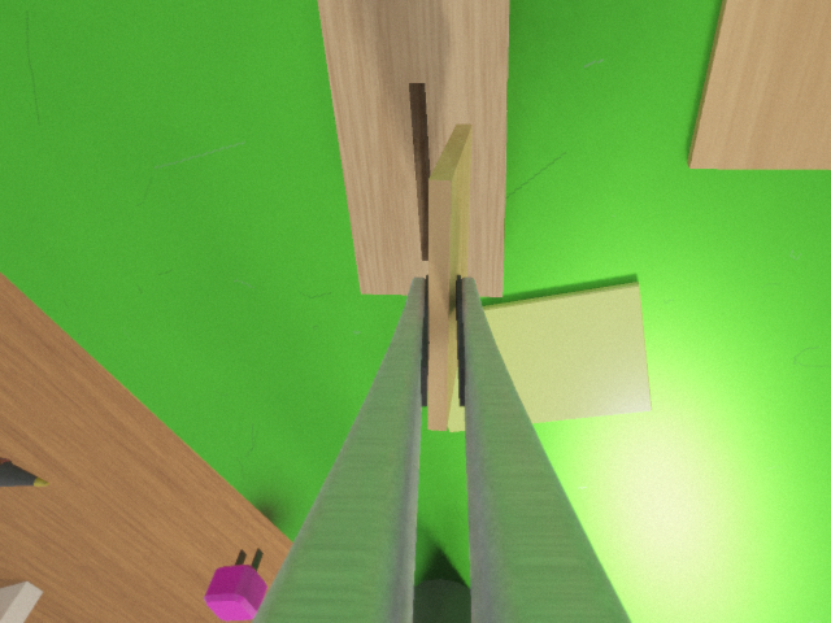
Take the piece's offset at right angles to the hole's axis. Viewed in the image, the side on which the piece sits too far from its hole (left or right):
Right

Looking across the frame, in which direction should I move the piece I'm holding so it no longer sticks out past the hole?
To the left.

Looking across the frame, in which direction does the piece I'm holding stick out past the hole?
To the right.

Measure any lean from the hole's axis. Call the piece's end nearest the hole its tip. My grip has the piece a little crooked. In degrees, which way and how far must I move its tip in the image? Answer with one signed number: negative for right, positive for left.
3°

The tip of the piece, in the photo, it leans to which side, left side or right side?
right

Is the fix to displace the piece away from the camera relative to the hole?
No

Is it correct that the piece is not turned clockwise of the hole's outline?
No

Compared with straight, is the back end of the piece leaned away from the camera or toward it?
Toward the camera

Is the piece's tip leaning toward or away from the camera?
It's leaning away from the camera.

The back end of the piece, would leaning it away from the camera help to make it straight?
Yes
